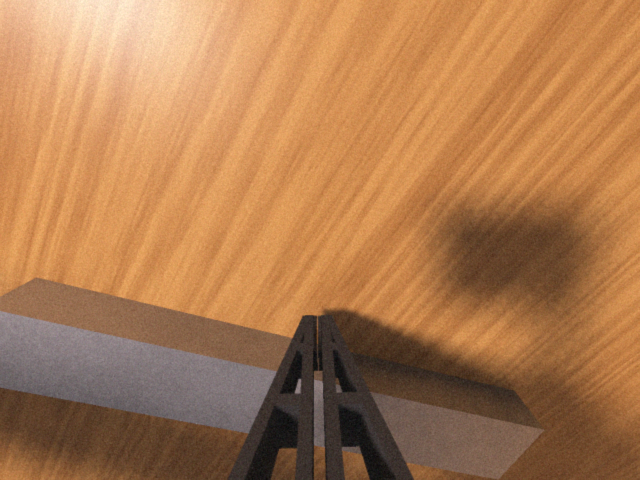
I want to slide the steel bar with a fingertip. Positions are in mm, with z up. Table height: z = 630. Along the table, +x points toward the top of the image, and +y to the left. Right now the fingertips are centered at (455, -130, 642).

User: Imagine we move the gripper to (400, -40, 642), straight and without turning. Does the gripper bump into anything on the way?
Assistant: Yes

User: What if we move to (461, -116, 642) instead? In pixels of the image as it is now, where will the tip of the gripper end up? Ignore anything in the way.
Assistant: (280, 311)

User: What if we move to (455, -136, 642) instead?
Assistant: (331, 323)

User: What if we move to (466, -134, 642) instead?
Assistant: (327, 298)

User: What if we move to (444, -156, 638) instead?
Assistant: (378, 337)

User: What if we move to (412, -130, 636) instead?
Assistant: (317, 388)

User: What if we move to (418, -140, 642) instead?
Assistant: (340, 389)
